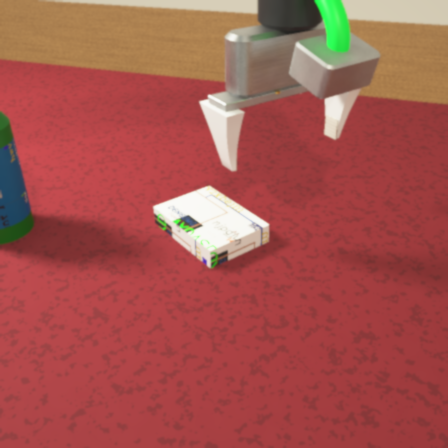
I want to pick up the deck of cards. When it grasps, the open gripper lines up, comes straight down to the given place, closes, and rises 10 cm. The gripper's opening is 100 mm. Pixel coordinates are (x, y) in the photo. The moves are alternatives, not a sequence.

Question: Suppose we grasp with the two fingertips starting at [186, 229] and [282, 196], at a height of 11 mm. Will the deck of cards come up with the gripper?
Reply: No.

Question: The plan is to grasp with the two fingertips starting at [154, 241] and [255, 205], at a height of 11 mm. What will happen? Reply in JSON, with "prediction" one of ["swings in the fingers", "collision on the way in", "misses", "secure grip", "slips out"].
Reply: {"prediction": "secure grip"}
